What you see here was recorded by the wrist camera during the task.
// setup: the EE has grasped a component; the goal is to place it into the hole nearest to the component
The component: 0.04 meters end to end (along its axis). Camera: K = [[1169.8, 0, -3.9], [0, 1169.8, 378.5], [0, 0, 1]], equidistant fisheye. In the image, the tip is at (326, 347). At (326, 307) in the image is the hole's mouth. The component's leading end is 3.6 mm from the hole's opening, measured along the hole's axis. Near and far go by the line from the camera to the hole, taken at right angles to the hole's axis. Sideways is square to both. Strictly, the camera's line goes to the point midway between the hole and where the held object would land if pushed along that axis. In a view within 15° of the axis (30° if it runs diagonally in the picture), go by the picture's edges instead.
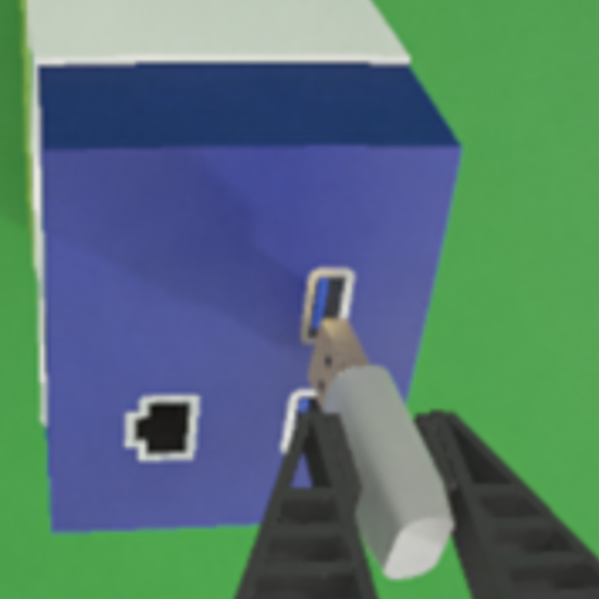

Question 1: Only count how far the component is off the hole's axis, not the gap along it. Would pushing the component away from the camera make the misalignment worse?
Yes
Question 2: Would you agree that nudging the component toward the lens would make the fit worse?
No
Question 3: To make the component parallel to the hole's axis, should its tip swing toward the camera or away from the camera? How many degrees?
6° away
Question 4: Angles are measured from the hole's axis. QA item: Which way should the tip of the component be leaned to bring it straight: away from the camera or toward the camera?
The tip should be leaned 6° away from the camera.
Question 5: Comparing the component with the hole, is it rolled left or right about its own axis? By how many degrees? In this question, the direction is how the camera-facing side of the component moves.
3° right
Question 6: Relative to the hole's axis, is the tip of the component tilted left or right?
left
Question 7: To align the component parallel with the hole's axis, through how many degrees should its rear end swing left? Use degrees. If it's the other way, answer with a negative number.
5
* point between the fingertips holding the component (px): (372, 427)
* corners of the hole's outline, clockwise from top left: (316, 275), (347, 274), (336, 337), (306, 338)
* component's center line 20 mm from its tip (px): (370, 440)
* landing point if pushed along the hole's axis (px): (321, 332)
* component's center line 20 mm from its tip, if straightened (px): (355, 435)
